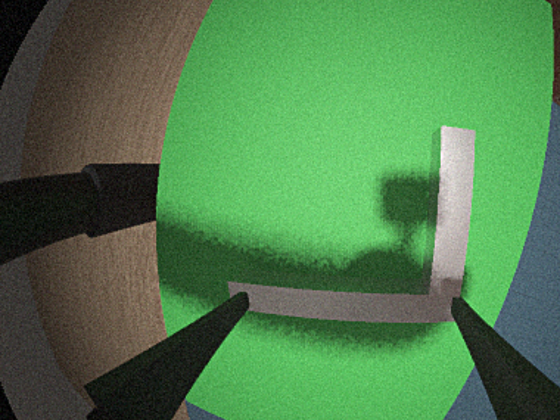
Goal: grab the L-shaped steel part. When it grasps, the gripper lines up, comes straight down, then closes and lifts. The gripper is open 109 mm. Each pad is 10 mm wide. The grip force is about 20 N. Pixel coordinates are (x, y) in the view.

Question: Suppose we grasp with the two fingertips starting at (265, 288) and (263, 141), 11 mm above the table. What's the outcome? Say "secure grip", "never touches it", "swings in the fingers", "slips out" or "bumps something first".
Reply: bumps something first
